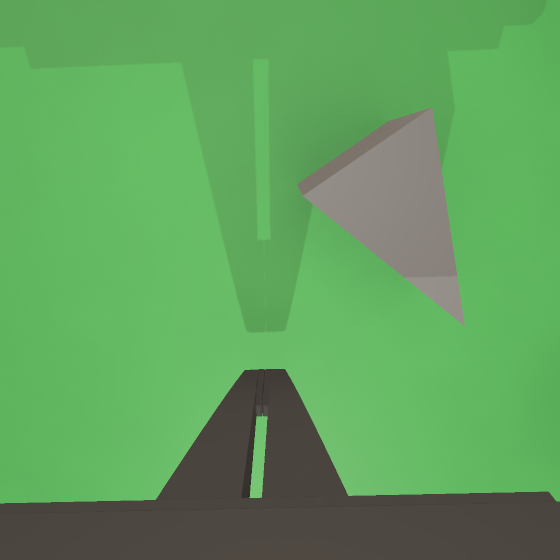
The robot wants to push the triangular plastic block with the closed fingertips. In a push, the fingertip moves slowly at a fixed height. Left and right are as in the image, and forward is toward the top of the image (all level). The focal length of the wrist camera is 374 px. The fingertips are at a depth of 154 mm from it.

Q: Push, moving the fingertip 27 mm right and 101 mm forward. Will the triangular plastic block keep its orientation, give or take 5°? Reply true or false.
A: false
